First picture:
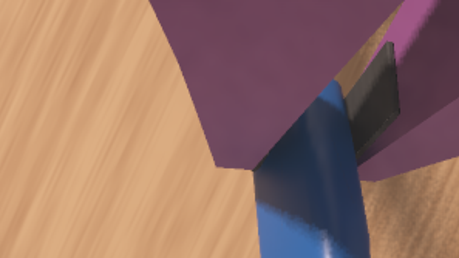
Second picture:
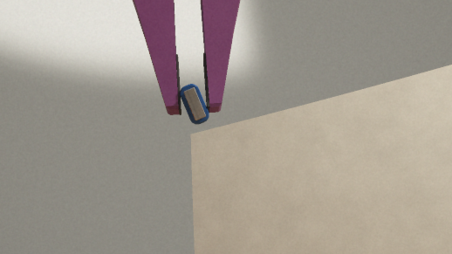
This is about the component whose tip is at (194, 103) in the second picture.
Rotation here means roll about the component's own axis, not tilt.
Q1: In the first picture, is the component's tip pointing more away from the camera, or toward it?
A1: away

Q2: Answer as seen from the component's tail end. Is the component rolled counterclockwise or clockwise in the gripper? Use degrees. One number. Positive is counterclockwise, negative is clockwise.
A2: -19
